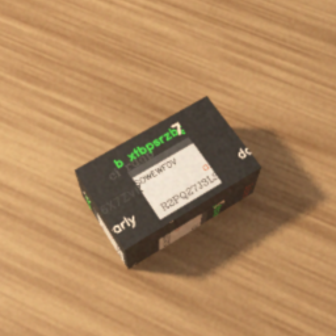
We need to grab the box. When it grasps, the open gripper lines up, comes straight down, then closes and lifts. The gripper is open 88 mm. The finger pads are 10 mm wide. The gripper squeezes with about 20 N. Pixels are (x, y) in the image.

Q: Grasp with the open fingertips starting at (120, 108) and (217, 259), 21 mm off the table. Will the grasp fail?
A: No.
